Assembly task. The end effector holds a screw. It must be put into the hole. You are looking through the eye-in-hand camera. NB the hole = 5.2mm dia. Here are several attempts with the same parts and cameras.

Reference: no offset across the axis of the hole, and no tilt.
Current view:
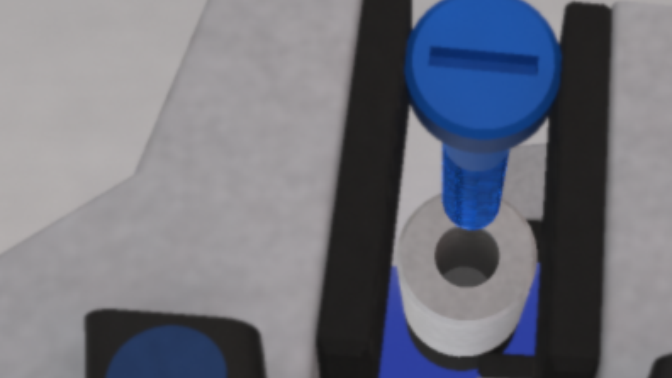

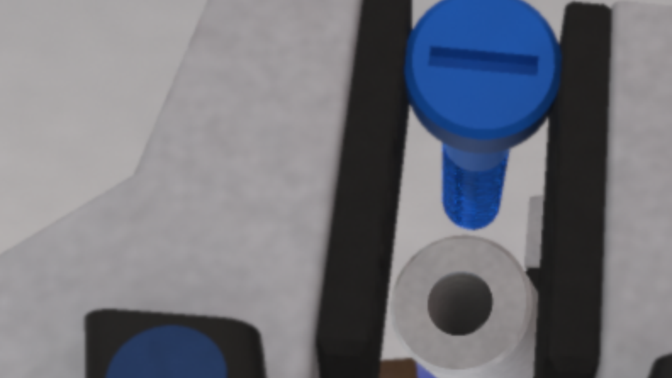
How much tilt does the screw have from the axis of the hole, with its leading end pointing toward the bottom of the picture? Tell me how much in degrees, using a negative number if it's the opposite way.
-3
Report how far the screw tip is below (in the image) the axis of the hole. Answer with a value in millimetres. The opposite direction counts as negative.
-3.2
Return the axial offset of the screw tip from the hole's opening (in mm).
18.3 mm

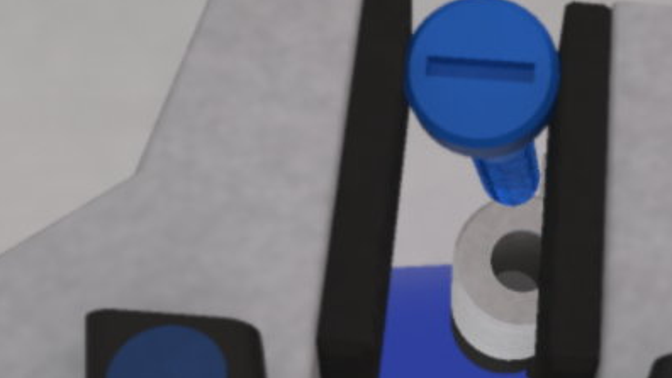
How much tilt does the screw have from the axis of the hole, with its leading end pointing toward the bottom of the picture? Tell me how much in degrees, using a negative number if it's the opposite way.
-4
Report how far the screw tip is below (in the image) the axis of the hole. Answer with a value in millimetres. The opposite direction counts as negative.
-1.9
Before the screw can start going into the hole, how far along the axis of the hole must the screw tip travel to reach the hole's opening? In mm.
Unclear from nearly end-on: about 19 to 32 mm. A look from the side would help.

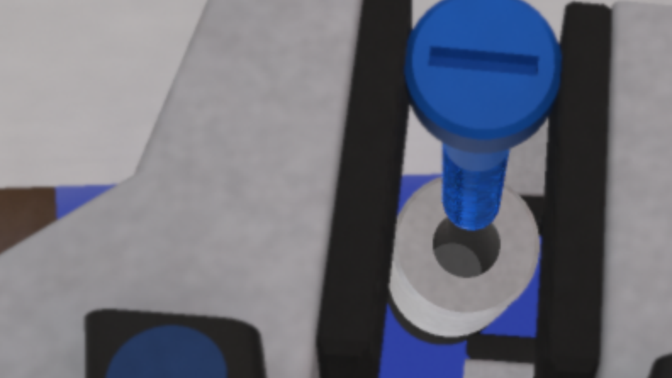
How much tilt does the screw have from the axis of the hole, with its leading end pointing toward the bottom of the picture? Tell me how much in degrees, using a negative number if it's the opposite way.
+4
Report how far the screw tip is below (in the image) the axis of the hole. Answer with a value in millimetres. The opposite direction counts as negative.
-1.0
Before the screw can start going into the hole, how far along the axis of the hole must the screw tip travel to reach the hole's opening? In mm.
Unclear from nearly end-on: about 12 to 25 mm. A look from the side would help.

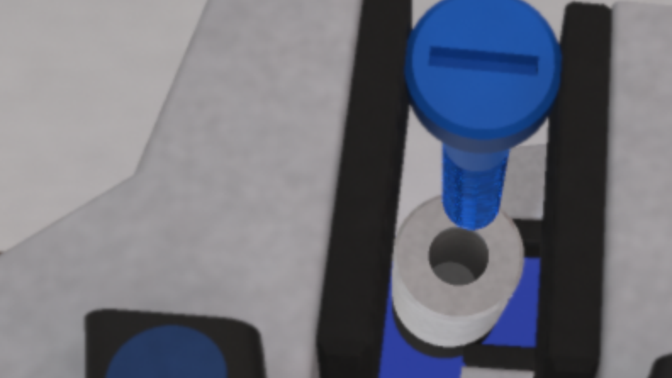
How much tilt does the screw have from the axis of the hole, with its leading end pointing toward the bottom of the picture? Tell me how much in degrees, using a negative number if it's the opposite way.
+1
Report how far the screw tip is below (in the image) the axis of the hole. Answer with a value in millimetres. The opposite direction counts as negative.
+1.0
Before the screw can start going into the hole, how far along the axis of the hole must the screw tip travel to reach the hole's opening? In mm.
Unclear from nearly end-on: about 27 to 41 mm. A look from the side would help.

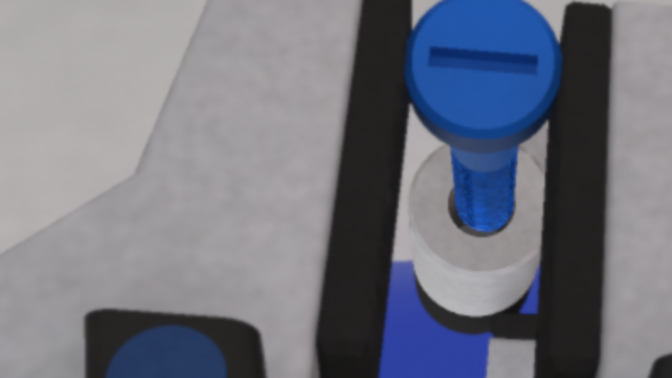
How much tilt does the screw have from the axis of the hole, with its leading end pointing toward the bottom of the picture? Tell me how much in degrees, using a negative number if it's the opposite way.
0
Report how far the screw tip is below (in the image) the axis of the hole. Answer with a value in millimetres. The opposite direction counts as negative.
+2.9
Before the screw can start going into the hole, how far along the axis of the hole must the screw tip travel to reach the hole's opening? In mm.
Unclear from nearly end-on: about 12 to 24 mm. A look from the side would help.
